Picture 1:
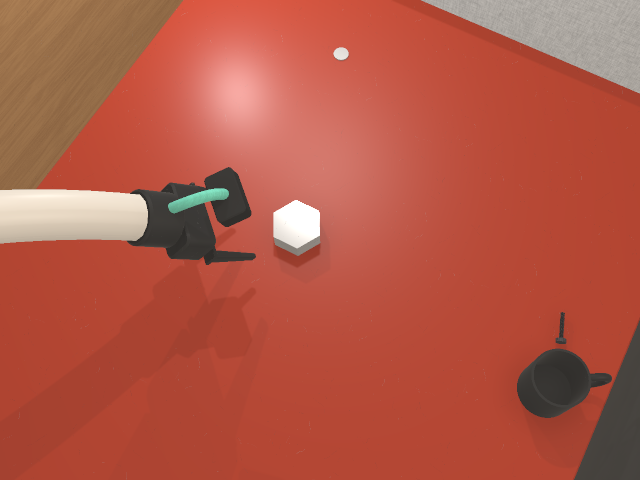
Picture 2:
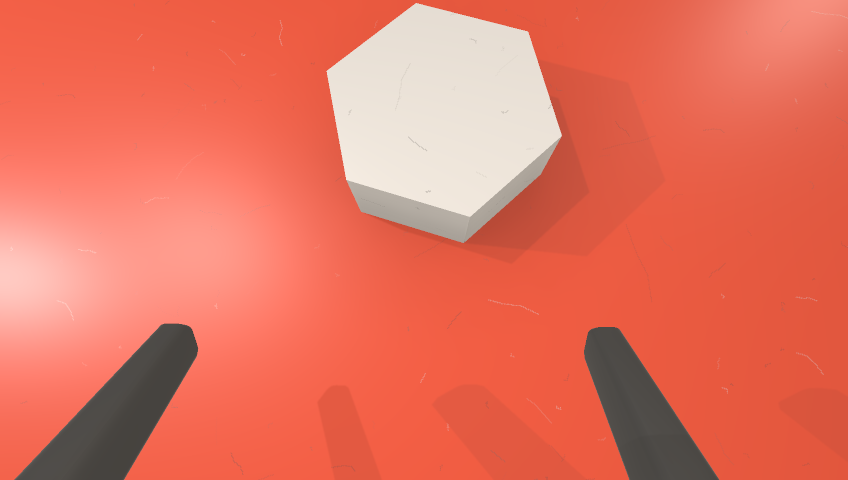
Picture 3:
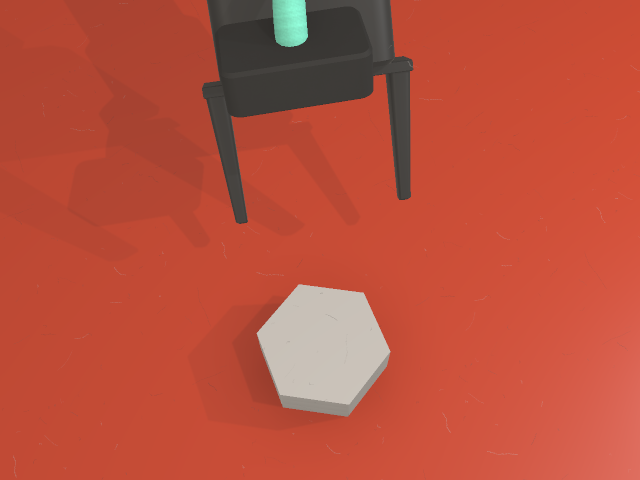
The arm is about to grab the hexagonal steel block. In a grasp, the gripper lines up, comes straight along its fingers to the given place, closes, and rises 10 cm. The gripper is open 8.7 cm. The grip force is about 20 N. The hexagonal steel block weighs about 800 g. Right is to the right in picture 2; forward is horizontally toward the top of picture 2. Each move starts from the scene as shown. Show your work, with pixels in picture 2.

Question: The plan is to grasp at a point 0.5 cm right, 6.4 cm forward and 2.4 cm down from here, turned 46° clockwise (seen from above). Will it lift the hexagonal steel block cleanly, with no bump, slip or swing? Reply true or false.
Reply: Open fingertips: (323, 46) and (518, 230)
Their height above the table: 2.4 cm
Way in: clear.
The fingers overlap it by 1.2 cm from their tips.
Width at the pads: 6.4 cm
Once gripped, the pads press on it head-on.
Weight: about 800 g
Center of mass: (440, 126)
The pads can hold that.
Answer: true

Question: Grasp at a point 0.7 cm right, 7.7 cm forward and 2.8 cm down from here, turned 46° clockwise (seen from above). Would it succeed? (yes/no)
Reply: Open fingertips: (337, 24) and (522, 195)
Their height above the table: 1.9 cm
Way in: clear.
The fingers overlap it by 1.8 cm from their tips.
Width at the pads: 6.4 cm
Once gripped, the pads press on it head-on.
Weight: about 800 g
Center of mass: (440, 126)
The pads can hold that.
Answer: yes
